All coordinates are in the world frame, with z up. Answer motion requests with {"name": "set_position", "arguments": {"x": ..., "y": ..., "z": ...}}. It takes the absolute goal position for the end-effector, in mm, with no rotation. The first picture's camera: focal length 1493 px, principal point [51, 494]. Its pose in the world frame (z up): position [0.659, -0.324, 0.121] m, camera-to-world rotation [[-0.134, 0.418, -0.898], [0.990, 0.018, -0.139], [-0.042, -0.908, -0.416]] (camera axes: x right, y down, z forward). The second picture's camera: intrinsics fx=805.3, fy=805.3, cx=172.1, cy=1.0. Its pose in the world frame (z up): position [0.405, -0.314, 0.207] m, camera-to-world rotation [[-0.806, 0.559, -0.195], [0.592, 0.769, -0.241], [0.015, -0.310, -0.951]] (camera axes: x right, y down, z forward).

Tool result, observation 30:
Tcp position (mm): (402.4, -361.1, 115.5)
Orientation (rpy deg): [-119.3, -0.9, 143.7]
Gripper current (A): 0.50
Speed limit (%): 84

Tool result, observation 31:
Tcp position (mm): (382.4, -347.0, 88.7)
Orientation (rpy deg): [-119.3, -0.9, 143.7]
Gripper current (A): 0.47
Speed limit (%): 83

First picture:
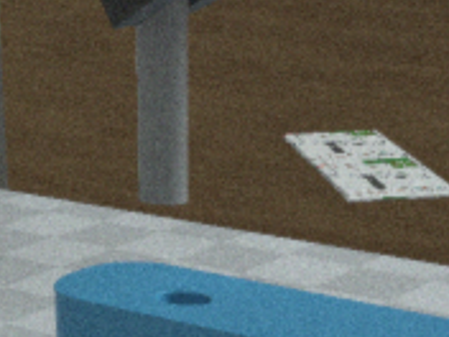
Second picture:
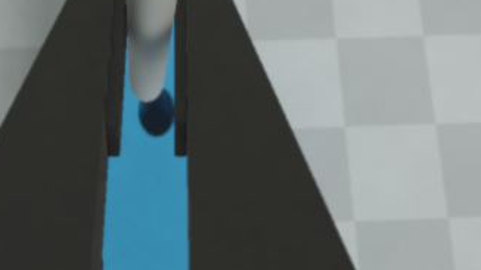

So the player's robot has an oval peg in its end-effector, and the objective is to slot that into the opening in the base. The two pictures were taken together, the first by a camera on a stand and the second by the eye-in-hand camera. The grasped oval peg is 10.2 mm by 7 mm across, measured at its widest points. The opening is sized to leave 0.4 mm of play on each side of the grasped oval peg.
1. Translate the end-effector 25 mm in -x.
{"name": "set_position", "arguments": {"x": 357.4, "y": -347.0, "z": 88.7}}
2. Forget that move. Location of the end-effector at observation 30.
(402.4, -361.1, 115.5)
